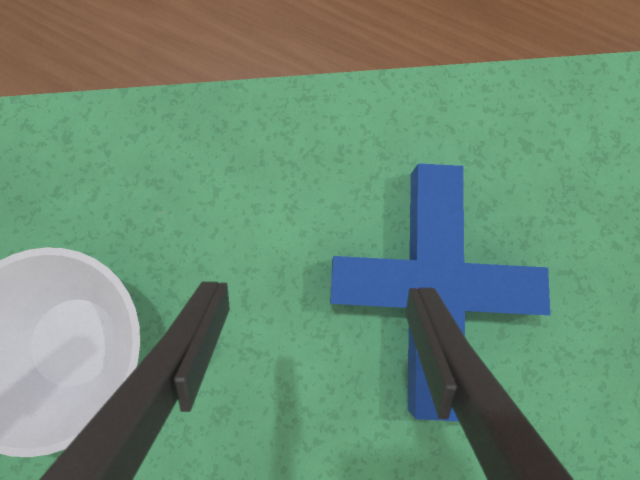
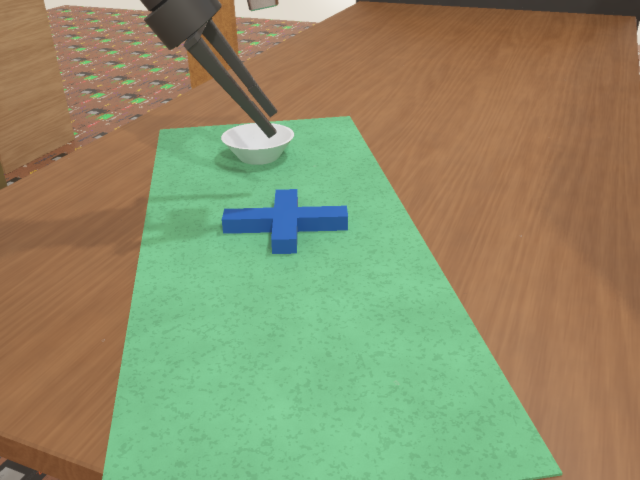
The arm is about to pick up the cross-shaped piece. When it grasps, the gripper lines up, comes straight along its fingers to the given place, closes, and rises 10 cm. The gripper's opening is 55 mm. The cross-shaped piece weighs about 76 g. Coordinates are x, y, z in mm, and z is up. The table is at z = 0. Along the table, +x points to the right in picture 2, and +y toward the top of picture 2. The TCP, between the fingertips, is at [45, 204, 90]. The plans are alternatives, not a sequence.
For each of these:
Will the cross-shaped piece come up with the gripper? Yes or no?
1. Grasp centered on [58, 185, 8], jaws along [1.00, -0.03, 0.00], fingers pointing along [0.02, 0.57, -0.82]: Yes
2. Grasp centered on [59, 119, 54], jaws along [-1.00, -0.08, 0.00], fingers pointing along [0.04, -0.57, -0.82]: No
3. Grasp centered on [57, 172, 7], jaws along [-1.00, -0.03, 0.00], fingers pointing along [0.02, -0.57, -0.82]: Yes
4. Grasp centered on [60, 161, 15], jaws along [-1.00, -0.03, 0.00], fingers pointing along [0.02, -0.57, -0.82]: Yes
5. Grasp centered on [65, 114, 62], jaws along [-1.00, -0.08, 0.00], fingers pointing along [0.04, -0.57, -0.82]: No
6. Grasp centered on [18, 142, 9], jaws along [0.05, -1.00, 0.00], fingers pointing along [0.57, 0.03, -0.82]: Yes
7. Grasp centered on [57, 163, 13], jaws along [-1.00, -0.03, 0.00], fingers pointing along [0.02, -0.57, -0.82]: Yes
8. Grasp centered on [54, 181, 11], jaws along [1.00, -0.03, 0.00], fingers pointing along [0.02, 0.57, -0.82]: Yes
